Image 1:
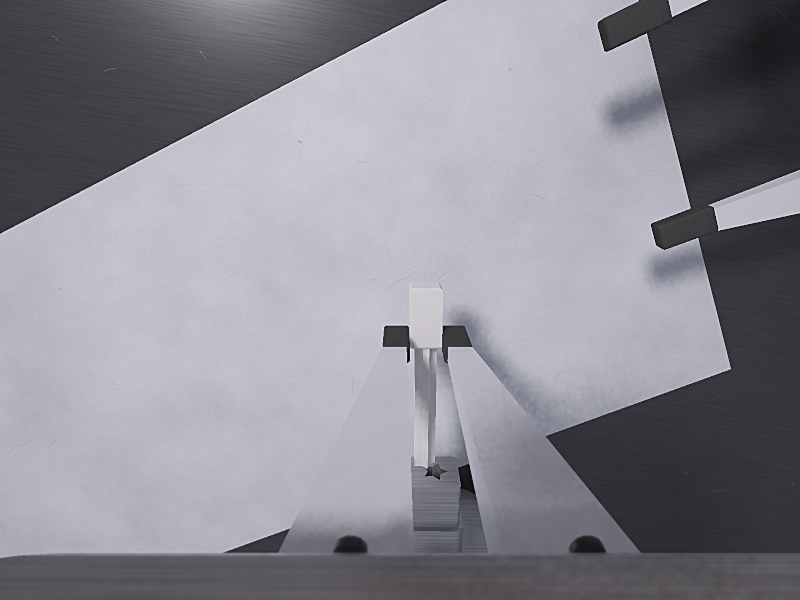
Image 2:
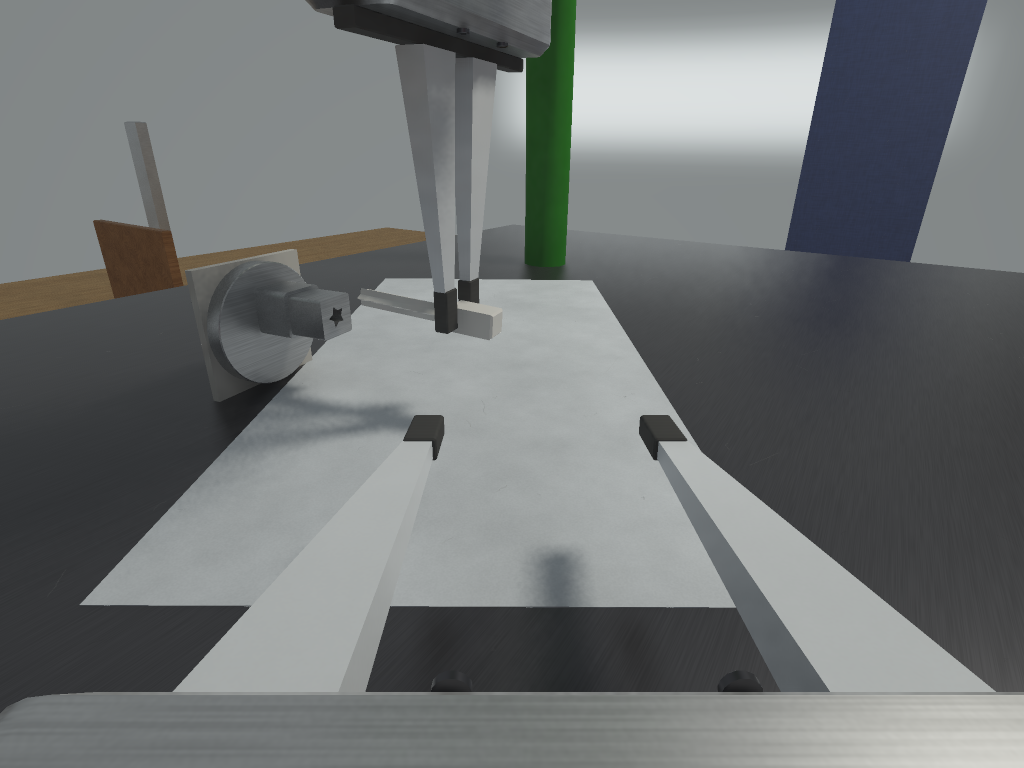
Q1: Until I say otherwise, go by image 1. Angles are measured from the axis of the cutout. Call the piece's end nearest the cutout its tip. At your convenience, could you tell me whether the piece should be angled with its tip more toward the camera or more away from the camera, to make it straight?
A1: Away

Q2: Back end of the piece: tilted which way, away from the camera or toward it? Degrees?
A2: Away from the camera, 4°

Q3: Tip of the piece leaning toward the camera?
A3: Yes

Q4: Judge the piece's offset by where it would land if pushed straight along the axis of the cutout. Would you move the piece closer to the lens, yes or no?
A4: No

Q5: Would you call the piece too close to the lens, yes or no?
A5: Yes

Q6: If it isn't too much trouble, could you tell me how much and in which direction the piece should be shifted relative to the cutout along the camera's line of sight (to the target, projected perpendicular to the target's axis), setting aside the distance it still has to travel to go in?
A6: 12 mm away from the camera

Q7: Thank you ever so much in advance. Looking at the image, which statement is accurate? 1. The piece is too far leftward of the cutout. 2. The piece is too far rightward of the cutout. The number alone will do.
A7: 1

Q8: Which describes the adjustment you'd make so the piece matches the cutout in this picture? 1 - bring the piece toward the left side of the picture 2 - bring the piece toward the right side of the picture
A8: 2

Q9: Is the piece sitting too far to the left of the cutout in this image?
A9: Yes
